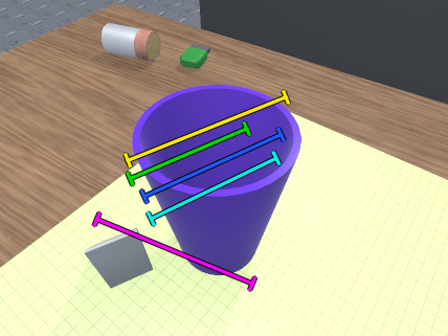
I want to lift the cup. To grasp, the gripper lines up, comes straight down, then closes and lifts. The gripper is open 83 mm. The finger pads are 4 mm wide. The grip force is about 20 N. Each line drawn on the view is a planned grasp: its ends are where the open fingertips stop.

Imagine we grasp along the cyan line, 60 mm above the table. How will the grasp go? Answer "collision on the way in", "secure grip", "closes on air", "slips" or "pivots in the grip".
secure grip
